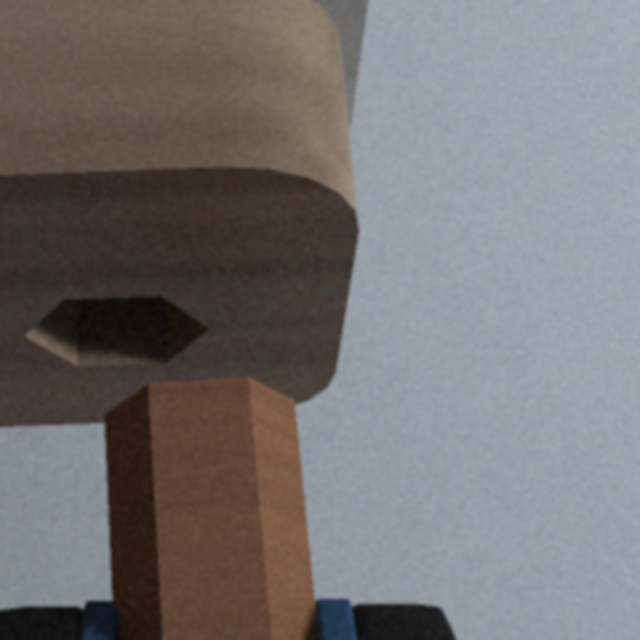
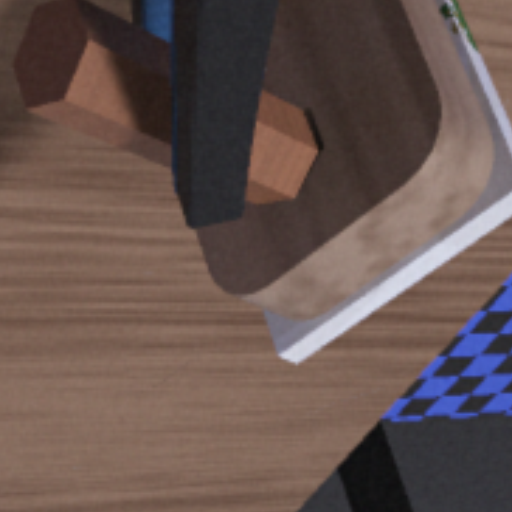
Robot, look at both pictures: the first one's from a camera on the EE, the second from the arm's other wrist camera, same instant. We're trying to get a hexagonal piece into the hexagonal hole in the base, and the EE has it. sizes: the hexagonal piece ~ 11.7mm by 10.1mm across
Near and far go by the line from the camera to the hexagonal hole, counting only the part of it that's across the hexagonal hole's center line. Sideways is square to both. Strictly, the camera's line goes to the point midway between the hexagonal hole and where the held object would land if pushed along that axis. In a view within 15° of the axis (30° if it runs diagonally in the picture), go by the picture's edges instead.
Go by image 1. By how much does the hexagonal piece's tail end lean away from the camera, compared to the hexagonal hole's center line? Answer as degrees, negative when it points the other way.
3.3

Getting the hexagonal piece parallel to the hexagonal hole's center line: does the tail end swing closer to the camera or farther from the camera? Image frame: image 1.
Closer

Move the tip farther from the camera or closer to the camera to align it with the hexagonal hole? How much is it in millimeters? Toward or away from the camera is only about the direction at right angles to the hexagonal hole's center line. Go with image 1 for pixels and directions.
Farther, 2 mm

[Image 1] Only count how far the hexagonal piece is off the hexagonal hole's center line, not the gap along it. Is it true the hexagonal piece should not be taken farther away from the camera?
No

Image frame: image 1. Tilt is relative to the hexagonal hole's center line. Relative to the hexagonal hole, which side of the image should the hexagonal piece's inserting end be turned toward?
Right

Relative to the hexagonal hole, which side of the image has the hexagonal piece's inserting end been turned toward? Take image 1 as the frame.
Left
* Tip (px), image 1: [199, 407]
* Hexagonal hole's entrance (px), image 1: [117, 332]
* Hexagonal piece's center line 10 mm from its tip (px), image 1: [211, 572]
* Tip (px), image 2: [279, 158]
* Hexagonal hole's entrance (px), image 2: [285, 152]
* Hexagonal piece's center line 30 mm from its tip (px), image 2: [93, 72]
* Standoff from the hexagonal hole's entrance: 6 mm
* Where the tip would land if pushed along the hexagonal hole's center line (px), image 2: [309, 175]
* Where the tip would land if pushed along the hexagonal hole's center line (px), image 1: [195, 316]
